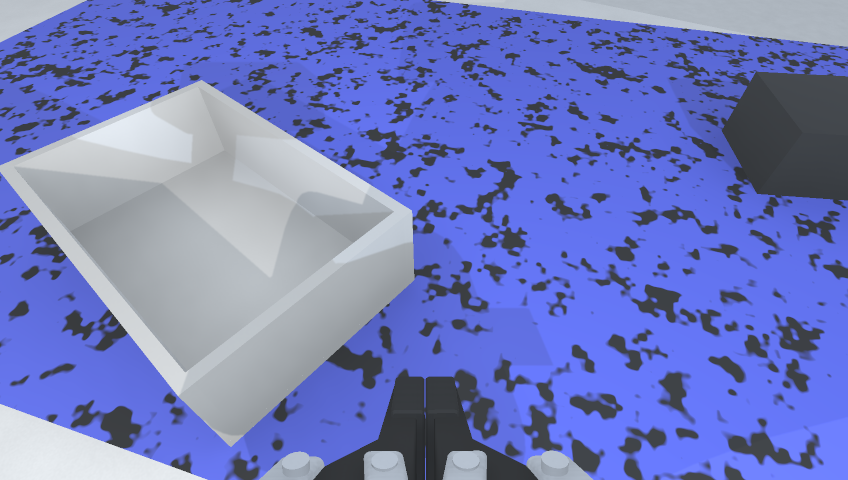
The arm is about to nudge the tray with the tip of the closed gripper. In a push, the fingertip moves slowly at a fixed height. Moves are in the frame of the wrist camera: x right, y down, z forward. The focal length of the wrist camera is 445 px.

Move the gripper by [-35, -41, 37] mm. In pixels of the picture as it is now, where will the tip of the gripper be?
[317, 251]

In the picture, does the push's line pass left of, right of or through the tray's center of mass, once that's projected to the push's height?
Right of it

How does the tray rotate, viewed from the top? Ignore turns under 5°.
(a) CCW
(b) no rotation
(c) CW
a

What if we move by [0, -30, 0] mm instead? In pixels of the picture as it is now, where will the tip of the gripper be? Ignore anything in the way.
[426, 299]

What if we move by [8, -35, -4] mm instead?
[459, 279]

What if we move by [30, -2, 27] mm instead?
[521, 379]
